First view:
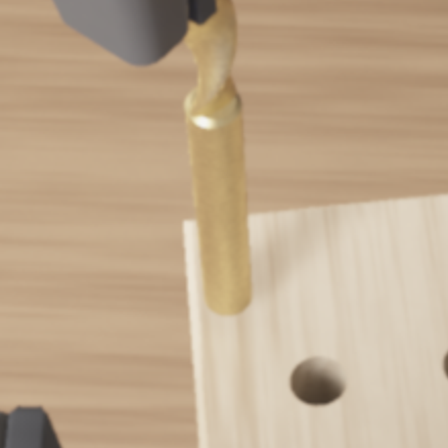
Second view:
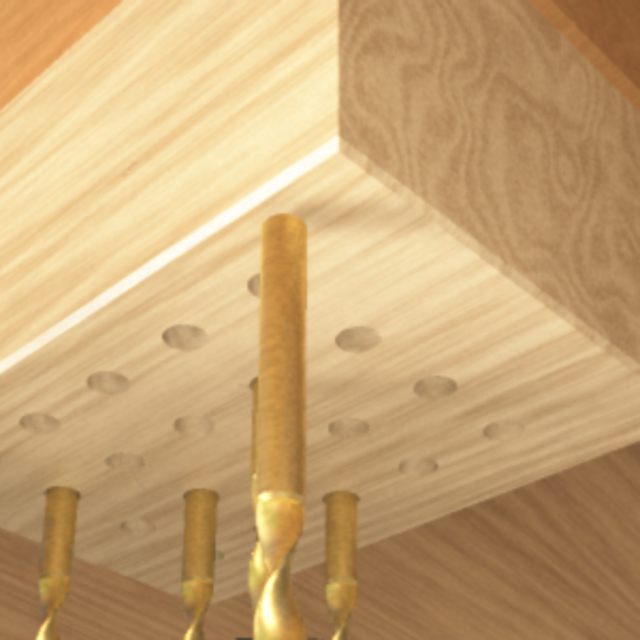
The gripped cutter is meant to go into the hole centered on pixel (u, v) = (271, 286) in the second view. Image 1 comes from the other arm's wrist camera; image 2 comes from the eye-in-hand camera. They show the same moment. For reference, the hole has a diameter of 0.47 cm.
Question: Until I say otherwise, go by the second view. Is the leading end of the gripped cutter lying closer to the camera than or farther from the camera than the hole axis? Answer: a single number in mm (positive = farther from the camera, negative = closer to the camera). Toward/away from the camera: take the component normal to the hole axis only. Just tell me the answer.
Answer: -10

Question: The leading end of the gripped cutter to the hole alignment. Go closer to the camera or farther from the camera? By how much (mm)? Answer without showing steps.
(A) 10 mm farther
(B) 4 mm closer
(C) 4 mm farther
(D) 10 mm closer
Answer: A

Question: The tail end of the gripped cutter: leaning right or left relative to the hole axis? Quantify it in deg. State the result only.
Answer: 0°

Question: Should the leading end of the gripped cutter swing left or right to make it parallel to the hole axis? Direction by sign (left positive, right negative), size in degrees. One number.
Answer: 0

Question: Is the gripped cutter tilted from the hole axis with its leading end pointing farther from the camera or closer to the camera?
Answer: Closer

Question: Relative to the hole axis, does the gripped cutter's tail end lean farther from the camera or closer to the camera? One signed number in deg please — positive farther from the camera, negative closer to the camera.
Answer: 3

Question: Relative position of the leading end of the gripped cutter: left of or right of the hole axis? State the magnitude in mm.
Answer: Right, 1 mm
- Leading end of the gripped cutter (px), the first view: (228, 297)
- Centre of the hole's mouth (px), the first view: (318, 381)
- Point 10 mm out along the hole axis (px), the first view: (312, 313)
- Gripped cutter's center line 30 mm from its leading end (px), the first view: (211, 71)
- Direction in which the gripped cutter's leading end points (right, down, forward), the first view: [-0.02, 0.51, 0.86]
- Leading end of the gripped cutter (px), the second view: (284, 224)
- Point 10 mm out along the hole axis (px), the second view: (270, 376)
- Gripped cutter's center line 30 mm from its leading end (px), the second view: (280, 545)
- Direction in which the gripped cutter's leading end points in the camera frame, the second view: [0.02, -0.93, 0.36]
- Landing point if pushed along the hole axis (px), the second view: (284, 214)
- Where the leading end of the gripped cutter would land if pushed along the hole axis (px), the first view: (229, 305)

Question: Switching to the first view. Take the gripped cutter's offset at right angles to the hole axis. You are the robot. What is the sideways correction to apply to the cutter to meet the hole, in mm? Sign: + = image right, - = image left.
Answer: +6 mm

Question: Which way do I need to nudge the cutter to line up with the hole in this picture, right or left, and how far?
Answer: Right, 6 mm
